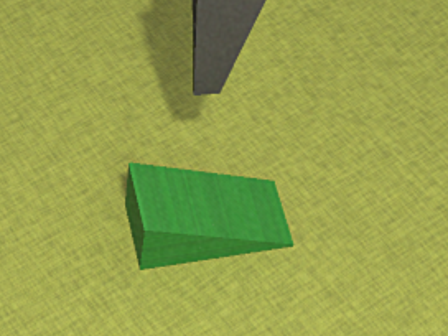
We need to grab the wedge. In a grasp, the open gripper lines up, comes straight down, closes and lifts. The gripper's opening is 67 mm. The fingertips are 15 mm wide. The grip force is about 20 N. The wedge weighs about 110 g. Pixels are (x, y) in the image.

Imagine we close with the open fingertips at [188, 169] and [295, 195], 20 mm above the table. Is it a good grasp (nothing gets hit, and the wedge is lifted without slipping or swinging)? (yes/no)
no
